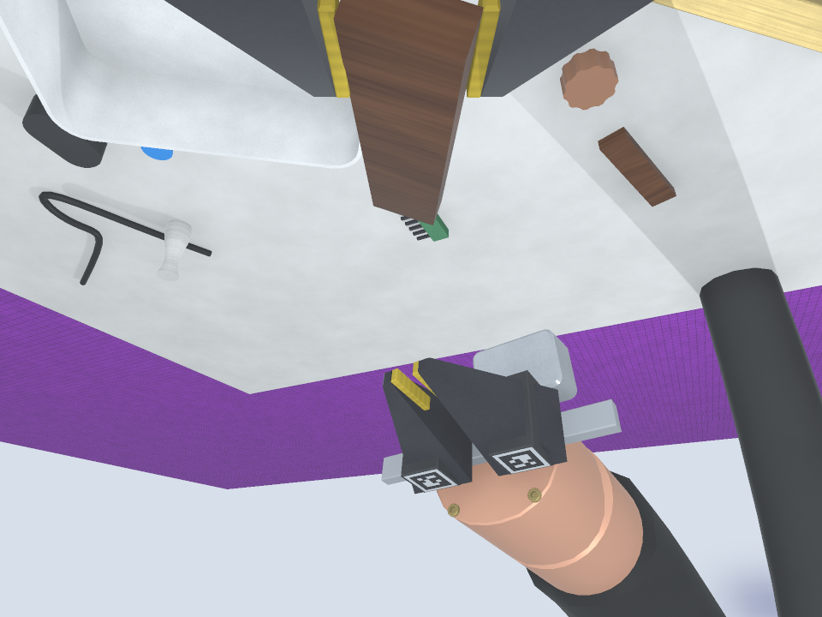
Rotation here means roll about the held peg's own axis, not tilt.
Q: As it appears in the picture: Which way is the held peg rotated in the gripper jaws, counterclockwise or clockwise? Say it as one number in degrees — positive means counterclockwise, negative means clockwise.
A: -19
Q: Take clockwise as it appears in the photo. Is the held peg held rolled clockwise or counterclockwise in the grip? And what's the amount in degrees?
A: 19° clockwise
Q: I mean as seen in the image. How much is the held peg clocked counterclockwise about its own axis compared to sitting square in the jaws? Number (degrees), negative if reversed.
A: -19
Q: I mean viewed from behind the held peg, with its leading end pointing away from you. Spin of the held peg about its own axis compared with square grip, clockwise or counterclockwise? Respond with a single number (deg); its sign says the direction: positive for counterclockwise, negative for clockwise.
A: -19
